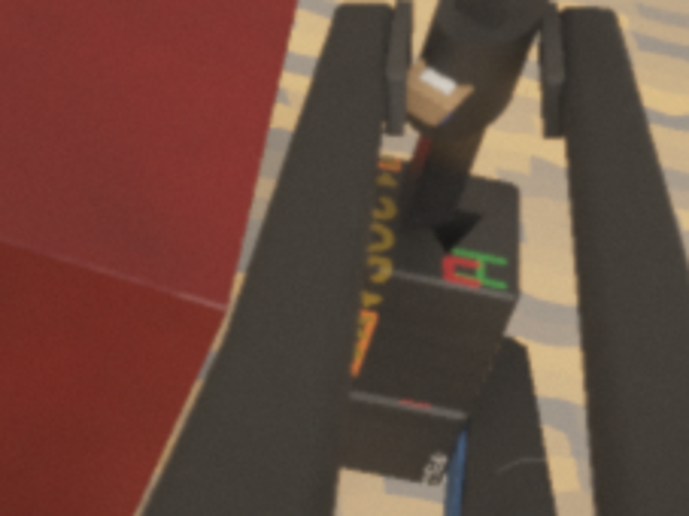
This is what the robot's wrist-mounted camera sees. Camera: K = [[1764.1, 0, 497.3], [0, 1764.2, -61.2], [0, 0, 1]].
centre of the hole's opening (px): (448, 222)
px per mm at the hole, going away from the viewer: 6.5
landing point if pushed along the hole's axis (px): (416, 216)
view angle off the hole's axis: 47°
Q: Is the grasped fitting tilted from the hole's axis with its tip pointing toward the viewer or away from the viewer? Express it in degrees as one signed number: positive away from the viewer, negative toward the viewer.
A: 0
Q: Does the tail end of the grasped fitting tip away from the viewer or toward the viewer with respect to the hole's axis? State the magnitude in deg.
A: 0°
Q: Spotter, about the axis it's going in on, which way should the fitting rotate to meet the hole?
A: Counterclockwise
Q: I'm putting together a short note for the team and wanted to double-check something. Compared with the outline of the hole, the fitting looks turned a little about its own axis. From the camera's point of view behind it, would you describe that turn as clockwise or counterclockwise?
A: Clockwise
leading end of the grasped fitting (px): (416, 215)
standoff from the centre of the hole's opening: 0 mm
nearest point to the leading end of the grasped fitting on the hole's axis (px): (448, 221)
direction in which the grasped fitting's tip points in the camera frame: [-0.28, 0.79, 0.55]
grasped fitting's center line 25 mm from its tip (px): (481, 35)
